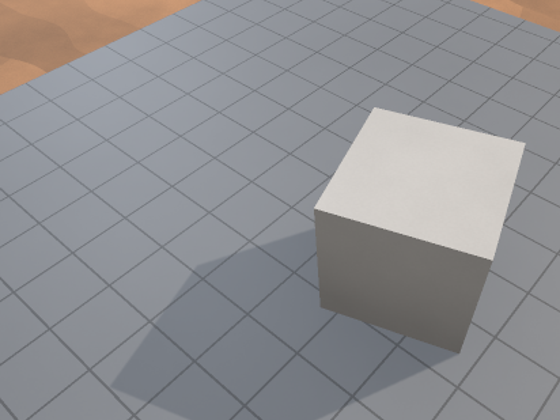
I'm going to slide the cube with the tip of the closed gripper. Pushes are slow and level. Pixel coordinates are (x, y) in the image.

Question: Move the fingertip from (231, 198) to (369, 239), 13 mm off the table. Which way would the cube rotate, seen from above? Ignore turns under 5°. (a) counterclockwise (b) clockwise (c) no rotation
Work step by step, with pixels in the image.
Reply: In the image, it goes mostly right.
The center of mass is at (416, 230). Projected to the push's height, it's at (412, 253).
The push's line passes through the center of mass.
Pushing right, through the center of mass, slides it with almost no turn.
Answer: c
